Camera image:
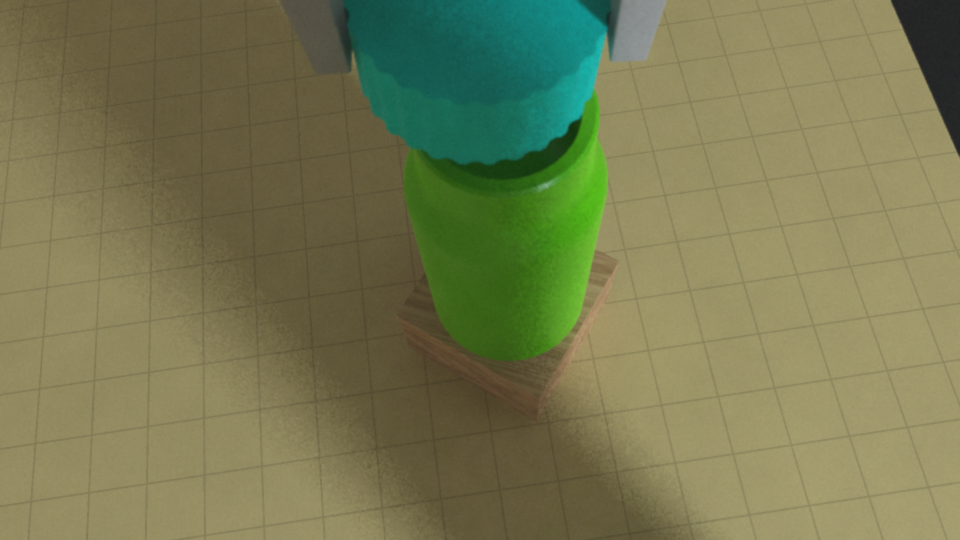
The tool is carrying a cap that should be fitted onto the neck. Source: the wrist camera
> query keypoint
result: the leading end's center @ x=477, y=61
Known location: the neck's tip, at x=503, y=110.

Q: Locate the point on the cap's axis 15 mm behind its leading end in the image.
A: x=477, y=15
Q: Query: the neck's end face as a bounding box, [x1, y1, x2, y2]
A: [411, 35, 595, 191]
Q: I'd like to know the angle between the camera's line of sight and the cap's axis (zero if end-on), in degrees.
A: 37 deg
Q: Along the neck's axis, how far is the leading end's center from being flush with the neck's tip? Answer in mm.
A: 17.4 mm
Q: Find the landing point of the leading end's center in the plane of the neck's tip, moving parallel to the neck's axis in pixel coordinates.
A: x=480, y=105
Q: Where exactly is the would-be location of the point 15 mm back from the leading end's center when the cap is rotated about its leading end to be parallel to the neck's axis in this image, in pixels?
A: x=474, y=15
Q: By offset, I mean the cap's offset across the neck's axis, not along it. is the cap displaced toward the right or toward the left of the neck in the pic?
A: toward the left
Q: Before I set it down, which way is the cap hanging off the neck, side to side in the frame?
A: Left
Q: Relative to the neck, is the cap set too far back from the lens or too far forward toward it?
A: Too far back from the lens, 1.6 mm.
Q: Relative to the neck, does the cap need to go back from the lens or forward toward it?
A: Forward toward the lens, 1.6 mm.
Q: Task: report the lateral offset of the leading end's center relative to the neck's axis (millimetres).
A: 5.5 mm
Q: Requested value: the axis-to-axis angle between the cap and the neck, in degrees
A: 3 deg
